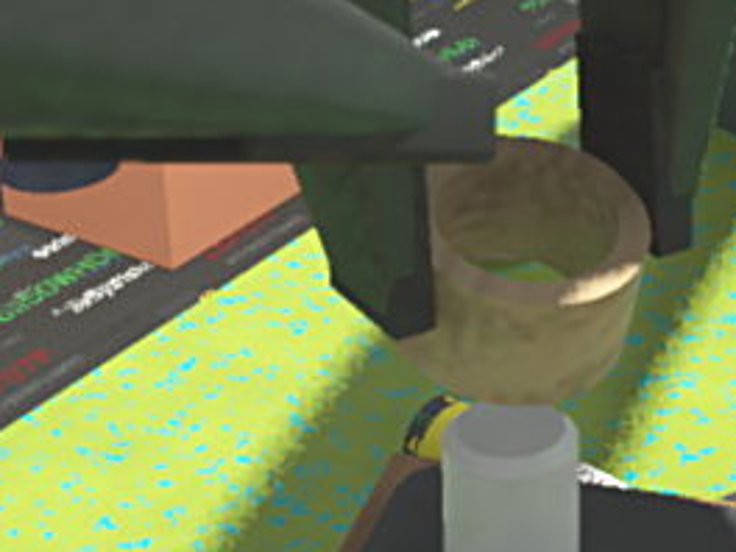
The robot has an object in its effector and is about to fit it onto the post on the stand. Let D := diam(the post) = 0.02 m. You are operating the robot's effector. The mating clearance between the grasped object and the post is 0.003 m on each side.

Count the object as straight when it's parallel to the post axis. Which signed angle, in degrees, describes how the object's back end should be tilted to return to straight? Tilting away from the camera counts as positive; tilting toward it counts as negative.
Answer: +14°
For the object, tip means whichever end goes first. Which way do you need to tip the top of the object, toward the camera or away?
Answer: away
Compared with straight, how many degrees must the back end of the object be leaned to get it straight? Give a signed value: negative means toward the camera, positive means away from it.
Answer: +14°
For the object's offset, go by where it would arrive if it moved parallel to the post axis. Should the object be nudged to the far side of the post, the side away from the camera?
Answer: No
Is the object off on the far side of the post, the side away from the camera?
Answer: Yes
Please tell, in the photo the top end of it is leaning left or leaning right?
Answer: right
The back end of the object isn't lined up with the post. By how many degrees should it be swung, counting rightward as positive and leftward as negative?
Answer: -9°
